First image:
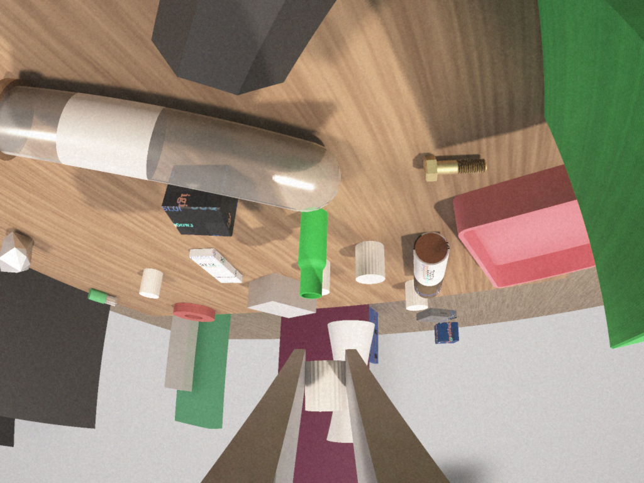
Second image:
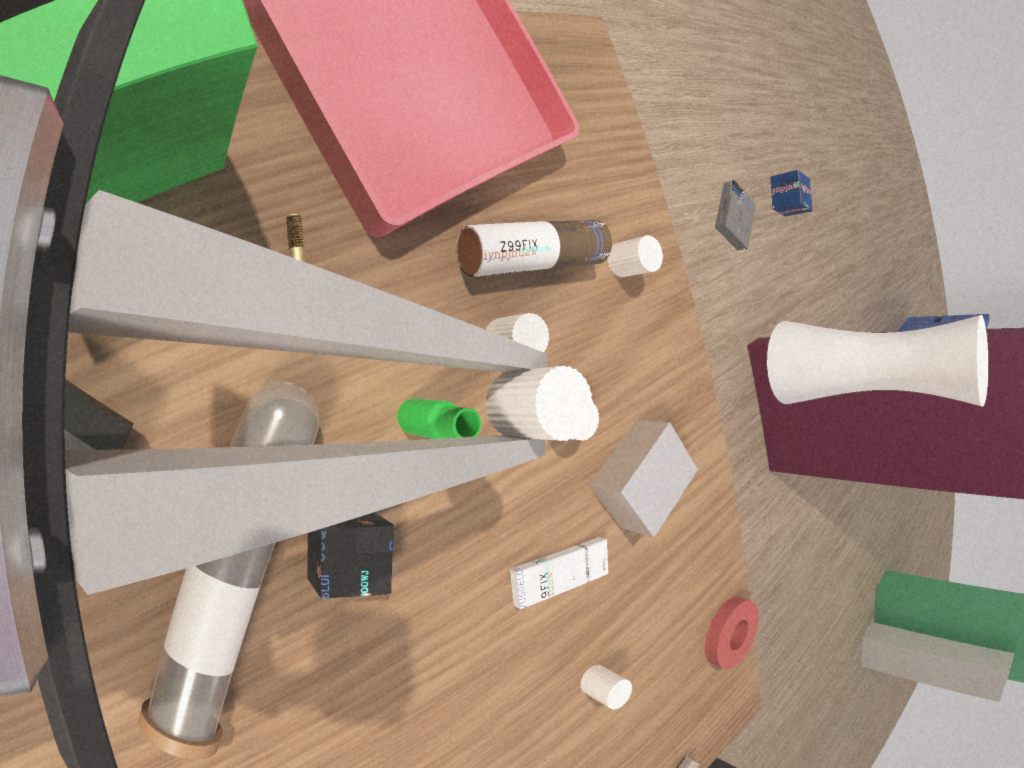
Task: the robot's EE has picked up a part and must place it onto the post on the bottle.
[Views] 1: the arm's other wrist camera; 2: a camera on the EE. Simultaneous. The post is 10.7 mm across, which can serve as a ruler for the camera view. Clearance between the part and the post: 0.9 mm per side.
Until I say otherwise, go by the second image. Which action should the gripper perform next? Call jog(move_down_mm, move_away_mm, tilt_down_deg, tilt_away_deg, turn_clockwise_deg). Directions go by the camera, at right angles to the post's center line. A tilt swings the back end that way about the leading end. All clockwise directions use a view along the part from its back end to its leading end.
jog(7.4, 4.0, 3, -1, 0)
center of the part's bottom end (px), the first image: (325, 361)
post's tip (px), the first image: (310, 295)
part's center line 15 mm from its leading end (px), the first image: (325, 395)
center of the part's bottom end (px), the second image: (513, 404)
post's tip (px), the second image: (467, 424)
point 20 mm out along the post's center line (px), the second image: (500, 429)
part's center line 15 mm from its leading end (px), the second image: (548, 403)
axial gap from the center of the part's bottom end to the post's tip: 31.3 mm
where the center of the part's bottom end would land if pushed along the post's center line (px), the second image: (459, 400)
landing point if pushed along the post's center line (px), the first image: (326, 294)
